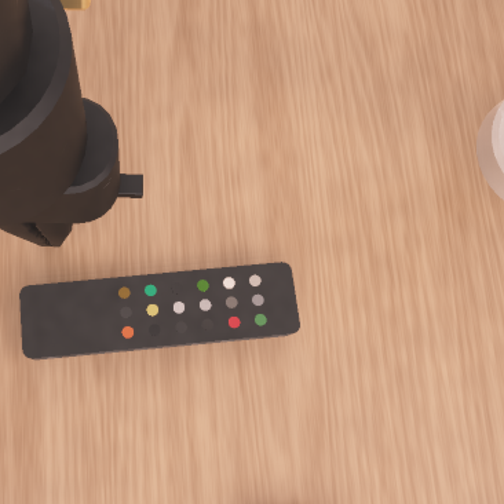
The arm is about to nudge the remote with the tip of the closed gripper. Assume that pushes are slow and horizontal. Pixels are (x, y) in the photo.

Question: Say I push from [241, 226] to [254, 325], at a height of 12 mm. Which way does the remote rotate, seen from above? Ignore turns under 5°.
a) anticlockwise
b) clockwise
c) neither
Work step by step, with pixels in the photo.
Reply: In the photo, it goes mostly down.
The center of mass is at [158, 311].
The push's line passes right of the center of mass.
Pushing down, right of the center of mass, turns it clockwise.
Answer: b
